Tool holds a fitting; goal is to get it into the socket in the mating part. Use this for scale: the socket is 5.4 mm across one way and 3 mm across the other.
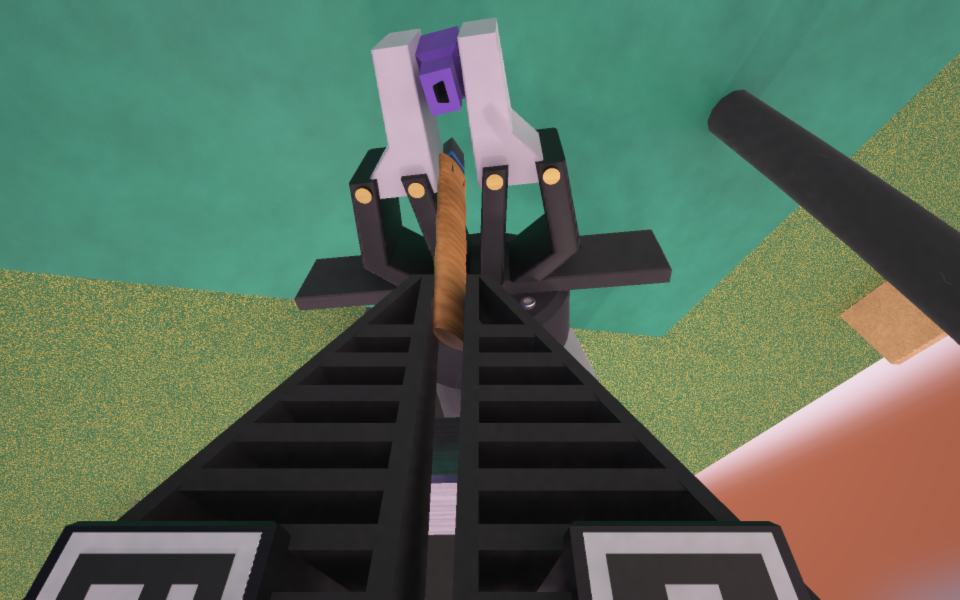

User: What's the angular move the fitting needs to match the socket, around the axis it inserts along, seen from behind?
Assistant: 14 degrees clockwise
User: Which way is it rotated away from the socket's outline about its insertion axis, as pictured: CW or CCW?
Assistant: CCW
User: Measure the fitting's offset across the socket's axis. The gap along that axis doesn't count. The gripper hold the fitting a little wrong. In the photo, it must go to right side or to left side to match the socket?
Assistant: Left side
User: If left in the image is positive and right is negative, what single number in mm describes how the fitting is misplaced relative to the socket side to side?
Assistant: -3.9 mm
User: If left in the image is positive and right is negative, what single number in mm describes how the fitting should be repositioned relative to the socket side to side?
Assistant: +3.9 mm
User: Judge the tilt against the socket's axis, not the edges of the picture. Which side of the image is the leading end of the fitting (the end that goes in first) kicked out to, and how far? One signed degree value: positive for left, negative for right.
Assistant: 3°
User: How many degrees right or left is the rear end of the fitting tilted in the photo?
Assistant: 3° right.
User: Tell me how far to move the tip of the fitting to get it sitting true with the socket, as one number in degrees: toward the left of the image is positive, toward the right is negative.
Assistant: -3°
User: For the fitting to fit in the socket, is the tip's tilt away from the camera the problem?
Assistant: No
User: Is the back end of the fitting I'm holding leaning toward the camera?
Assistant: No.
